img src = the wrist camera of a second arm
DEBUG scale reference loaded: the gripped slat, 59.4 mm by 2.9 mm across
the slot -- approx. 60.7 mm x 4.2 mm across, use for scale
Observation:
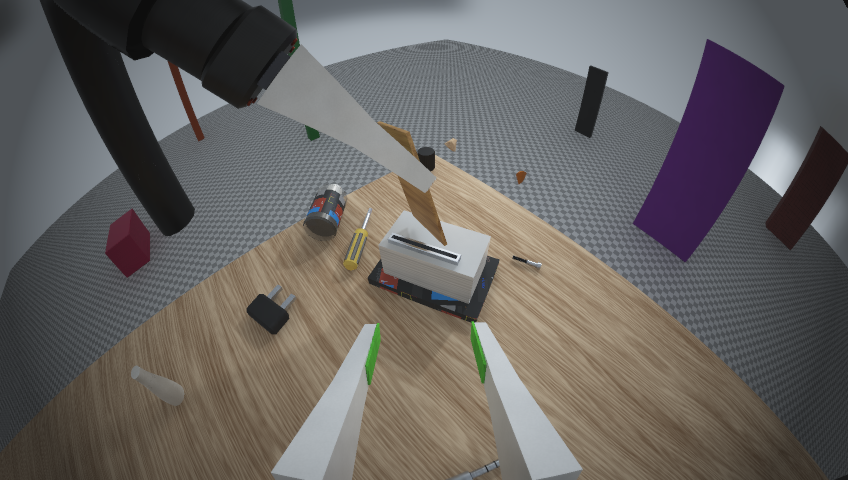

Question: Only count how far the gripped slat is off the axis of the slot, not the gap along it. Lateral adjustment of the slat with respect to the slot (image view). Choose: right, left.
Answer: Left

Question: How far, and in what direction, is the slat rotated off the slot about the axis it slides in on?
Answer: 37 degrees clockwise

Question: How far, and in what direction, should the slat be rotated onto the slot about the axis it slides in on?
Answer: 37 degrees counterclockwise

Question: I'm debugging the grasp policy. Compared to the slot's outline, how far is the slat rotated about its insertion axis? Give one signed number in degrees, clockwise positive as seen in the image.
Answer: 37°

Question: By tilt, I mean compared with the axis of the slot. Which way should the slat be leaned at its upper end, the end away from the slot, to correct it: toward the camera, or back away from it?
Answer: Toward the camera

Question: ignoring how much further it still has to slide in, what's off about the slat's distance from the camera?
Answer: it's too far

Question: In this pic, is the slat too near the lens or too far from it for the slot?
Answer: Too far

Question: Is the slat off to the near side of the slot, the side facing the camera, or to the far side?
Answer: far

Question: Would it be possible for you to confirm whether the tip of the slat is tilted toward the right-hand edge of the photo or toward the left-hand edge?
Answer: It is tilted toward the right-hand edge.

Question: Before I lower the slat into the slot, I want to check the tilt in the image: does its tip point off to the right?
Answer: Yes
